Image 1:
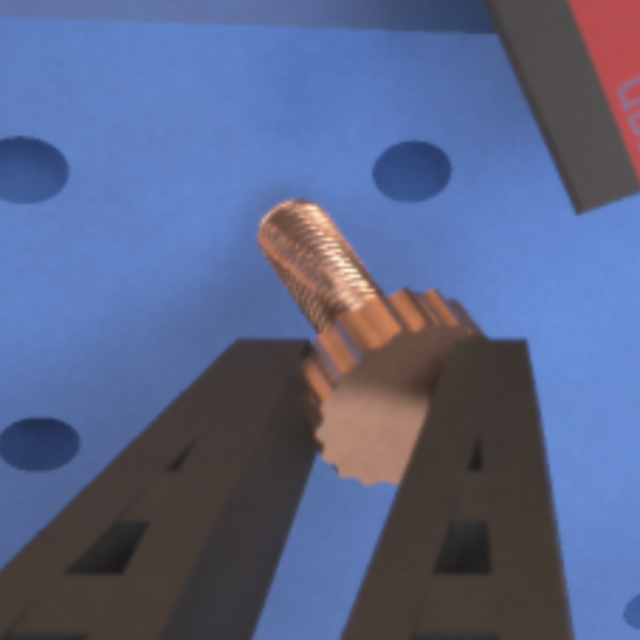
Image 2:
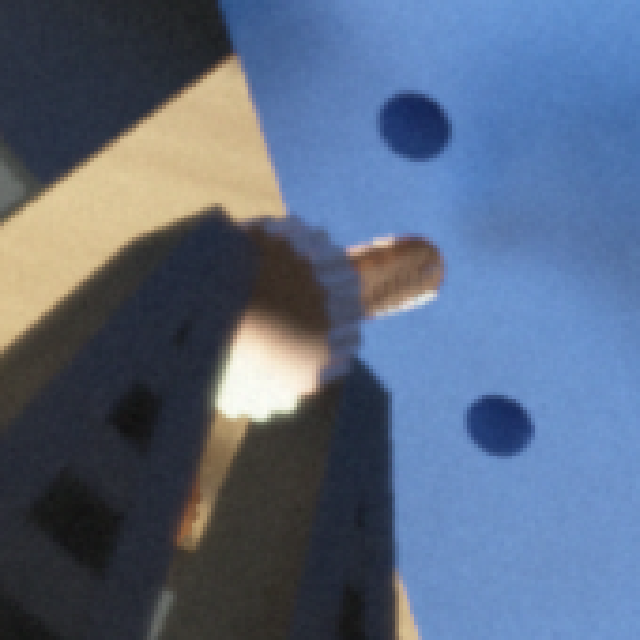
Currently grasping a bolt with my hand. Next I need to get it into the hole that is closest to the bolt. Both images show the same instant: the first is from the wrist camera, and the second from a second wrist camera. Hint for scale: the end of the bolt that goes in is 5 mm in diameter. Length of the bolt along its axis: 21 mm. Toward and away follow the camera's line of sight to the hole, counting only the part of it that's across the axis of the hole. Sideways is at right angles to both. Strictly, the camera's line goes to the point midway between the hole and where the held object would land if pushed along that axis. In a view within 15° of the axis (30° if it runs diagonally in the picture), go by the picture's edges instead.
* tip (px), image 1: (291, 227)
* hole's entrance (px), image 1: (412, 172)
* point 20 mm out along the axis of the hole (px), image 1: (434, 350)
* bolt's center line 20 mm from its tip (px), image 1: (405, 392)
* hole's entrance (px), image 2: (414, 127)
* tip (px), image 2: (417, 267)
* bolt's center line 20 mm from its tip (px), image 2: (257, 316)
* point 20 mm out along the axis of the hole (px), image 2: (303, 242)
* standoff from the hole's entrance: 6.4 mm
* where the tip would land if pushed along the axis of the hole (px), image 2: (446, 229)
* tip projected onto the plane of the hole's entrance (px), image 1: (290, 174)
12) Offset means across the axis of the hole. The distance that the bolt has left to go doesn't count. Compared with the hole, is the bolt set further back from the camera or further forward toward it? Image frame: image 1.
Further forward
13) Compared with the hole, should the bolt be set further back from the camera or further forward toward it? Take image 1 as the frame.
Further back
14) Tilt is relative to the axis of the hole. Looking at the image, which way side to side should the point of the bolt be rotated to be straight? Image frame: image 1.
Right
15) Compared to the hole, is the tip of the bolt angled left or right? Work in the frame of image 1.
Left.
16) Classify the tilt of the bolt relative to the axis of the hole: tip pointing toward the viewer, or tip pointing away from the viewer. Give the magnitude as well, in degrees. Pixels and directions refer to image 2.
away, 8°
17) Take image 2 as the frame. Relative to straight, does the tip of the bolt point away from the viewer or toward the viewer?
away
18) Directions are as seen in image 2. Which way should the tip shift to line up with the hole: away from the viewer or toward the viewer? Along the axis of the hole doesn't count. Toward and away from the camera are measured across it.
toward
